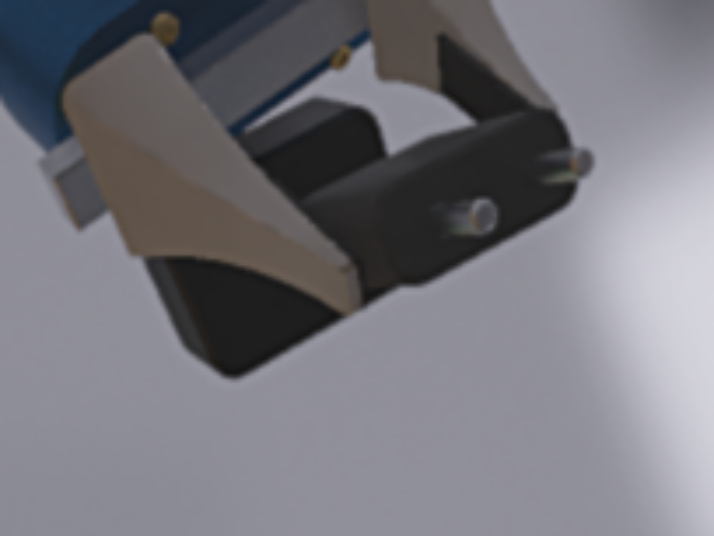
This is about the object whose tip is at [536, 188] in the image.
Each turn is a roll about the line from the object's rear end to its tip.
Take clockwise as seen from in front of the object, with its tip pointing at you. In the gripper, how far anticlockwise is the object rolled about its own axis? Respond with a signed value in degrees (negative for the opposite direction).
-8
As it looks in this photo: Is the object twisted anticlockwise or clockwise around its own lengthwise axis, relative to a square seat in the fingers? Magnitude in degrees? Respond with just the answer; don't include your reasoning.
8° clockwise
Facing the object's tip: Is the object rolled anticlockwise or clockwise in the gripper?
clockwise
